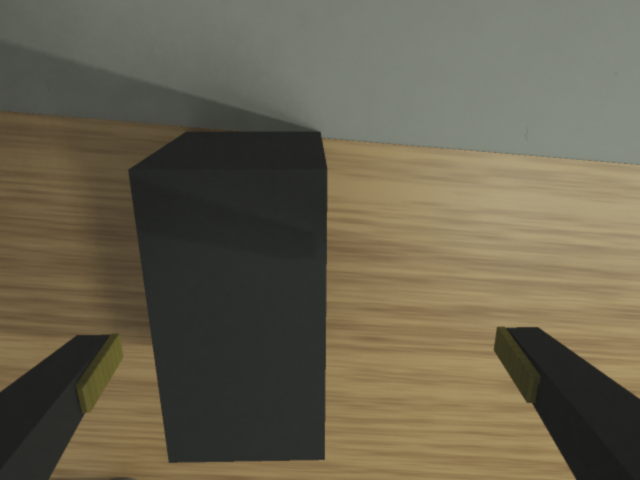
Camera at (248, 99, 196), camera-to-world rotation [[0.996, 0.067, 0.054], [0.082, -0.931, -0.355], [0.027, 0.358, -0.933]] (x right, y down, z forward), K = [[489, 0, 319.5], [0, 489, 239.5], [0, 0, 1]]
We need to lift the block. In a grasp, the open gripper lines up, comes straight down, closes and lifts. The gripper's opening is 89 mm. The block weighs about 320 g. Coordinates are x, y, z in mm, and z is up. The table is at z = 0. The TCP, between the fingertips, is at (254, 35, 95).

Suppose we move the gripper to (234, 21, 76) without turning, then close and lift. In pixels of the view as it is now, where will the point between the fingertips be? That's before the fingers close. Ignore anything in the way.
(236, 343)

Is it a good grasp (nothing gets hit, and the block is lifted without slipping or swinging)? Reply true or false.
false

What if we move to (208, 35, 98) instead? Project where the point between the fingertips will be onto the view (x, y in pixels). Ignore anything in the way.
(109, 338)

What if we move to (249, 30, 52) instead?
(294, 280)
